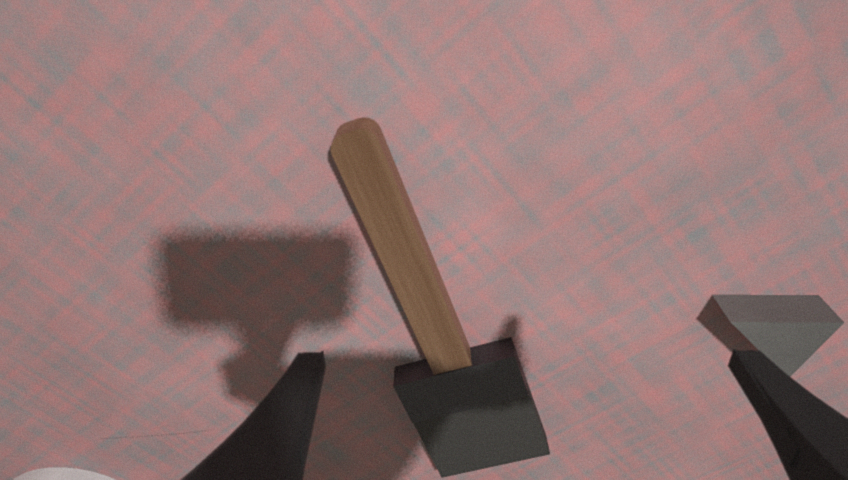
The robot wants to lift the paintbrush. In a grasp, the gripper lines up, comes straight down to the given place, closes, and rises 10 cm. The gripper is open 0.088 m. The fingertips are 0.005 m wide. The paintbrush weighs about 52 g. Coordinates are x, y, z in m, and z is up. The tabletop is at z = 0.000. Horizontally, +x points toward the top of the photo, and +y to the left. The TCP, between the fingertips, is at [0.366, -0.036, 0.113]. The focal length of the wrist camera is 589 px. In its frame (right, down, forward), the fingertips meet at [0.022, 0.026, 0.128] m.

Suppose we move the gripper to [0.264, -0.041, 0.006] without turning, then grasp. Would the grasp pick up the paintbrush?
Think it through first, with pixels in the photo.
Open fingertips: [390, 362] and [580, 361]
Their height above the table: 0.006 m
Way in: clear.
The fingers overlap it by 0.007 m from their tips.
Width at the pads: 0.041 m
Once gripped, the pads press on it about 20° from head-on.
Weight: about 52 g
Center of mass: [452, 360], 0.006 m horizontally from the middle of where it's gripped
The pads can hold that.
Answer: Yes.
